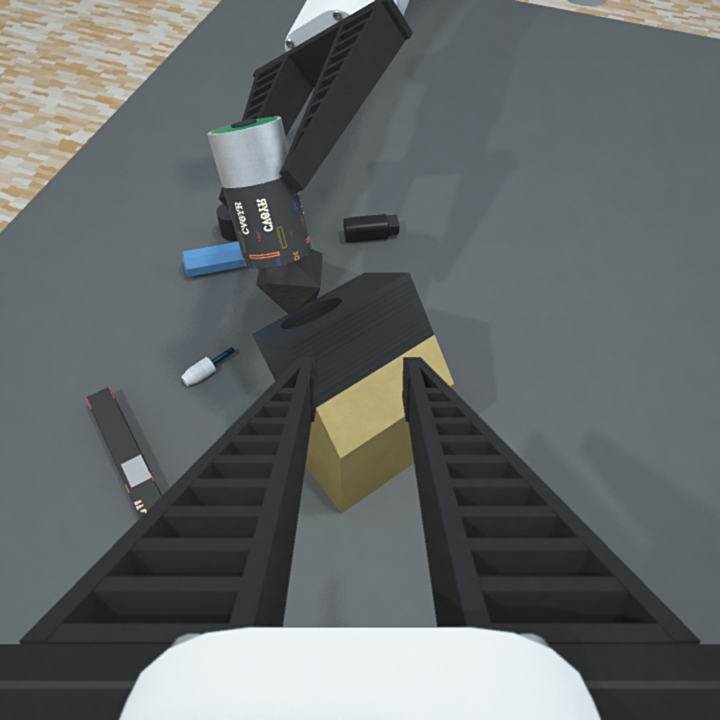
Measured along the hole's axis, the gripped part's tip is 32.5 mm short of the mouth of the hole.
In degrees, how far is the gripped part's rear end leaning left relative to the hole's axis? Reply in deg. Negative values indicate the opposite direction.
-10.2
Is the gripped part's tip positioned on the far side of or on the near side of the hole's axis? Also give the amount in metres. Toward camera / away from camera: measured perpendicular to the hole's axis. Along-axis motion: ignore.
Unclear from this view: somewhere between 0.006 m to the near side and 0.004 m to the far side. I'd look again from closer, or from another side.
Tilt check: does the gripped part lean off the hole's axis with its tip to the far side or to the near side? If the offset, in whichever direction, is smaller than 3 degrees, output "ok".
Far side
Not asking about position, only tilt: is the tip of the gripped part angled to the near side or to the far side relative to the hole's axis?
Far side
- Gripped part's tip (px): (278, 256)
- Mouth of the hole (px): (311, 313)
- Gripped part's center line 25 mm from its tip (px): (265, 205)
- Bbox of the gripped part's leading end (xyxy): [244, 244, 311, 269]
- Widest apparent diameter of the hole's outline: 67 px
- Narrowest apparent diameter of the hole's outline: 15 px
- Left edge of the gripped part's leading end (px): (244, 264)
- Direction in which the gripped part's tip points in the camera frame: [0.19, 0.87, 0.45]
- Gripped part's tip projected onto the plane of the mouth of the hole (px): (306, 316)
